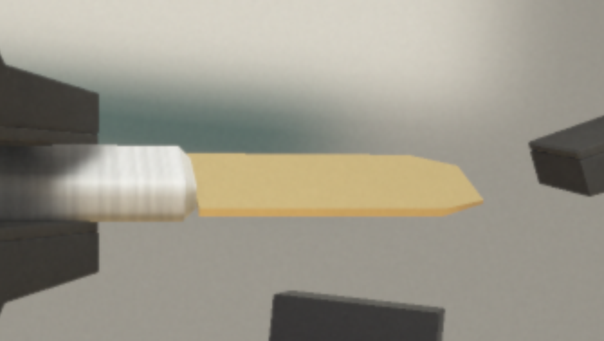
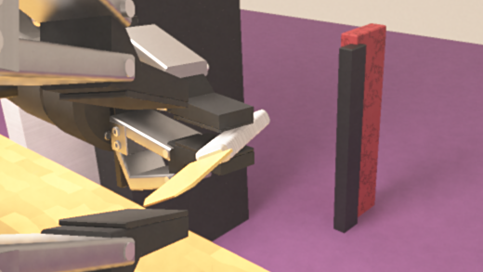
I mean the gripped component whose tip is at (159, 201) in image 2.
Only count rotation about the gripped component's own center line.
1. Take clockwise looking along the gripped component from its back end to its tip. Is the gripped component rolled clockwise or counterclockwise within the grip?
clockwise

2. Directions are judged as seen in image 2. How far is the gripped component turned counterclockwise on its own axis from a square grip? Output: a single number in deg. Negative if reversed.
24
